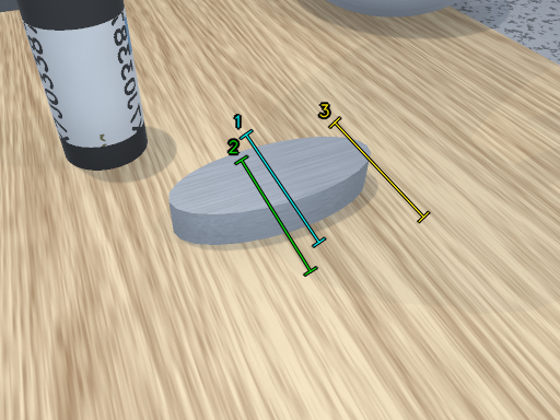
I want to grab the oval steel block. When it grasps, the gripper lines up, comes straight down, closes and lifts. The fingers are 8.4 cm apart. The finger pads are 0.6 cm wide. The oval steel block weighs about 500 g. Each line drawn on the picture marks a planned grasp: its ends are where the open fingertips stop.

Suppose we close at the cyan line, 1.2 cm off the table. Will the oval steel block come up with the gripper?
Yes.
